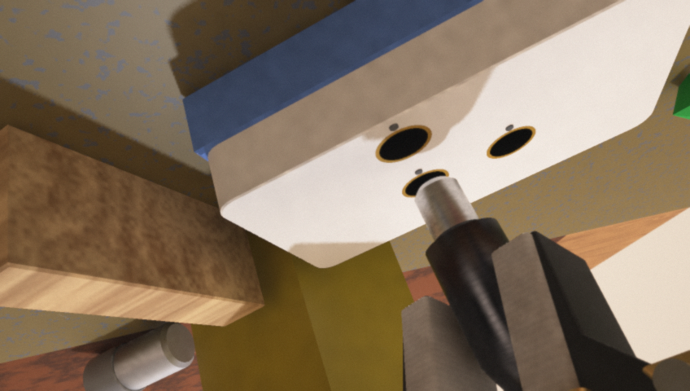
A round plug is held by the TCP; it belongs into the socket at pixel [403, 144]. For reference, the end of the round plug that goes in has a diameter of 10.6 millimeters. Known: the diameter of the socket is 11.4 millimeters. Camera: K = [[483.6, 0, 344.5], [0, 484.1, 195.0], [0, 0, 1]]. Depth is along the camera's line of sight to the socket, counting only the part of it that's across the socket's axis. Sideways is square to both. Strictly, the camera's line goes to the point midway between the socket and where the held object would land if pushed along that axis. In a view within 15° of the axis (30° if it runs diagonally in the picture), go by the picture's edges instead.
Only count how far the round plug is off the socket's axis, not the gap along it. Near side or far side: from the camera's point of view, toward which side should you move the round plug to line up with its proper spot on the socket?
Near side
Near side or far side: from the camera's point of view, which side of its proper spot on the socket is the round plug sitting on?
Far side
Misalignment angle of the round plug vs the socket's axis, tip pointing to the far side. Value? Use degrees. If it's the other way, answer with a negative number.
+1
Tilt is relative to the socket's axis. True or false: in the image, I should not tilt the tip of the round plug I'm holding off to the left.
True
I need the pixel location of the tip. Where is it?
(433, 186)
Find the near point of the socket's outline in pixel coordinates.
(397, 132)
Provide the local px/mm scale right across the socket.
4.6
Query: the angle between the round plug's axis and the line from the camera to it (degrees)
66
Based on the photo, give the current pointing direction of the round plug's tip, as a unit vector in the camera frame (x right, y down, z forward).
[-0.35, -0.81, 0.47]
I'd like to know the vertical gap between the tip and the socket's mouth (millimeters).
8
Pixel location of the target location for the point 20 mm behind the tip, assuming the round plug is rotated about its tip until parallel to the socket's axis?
(471, 265)
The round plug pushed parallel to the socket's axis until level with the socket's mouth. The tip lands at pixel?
(419, 157)
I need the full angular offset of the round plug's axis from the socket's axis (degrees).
2
